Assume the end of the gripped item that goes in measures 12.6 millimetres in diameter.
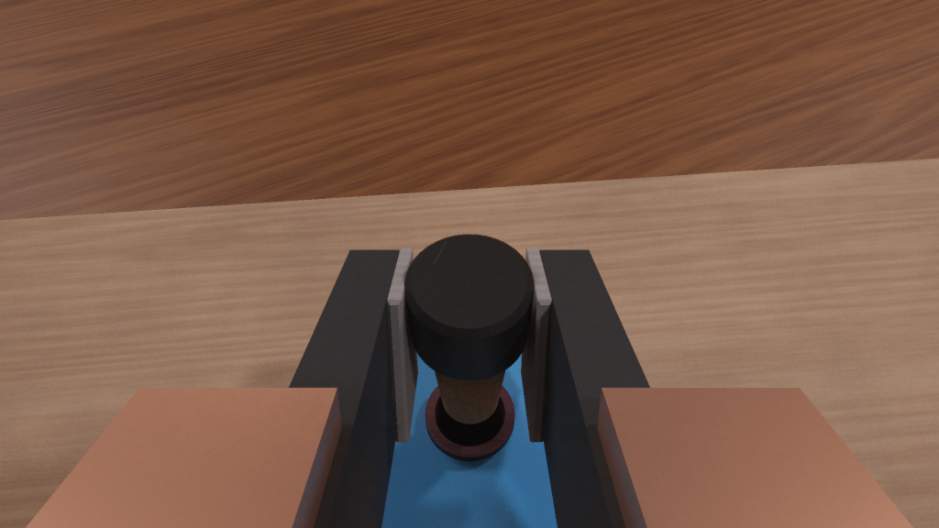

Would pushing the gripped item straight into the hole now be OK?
Yes. It's lined up and straight, so slide it straight in.
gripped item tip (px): (470, 397)
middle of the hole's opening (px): (470, 412)
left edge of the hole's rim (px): (434, 412)
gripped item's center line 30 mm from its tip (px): (469, 304)
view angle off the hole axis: 24 deg
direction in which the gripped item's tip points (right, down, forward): [0.01, 0.61, 0.79]
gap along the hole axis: 6.5 mm
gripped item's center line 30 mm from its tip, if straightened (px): (470, 305)
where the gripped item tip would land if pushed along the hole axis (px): (470, 412)
